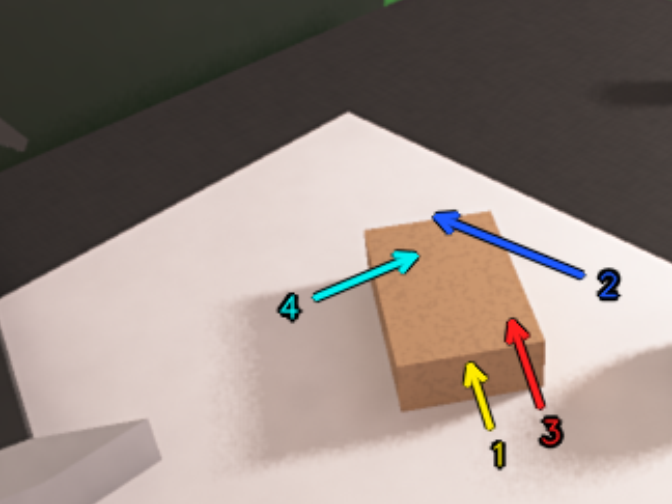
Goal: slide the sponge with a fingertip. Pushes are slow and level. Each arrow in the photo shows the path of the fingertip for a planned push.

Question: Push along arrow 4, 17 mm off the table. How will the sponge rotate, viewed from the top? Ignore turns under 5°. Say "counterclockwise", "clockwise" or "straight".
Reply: clockwise
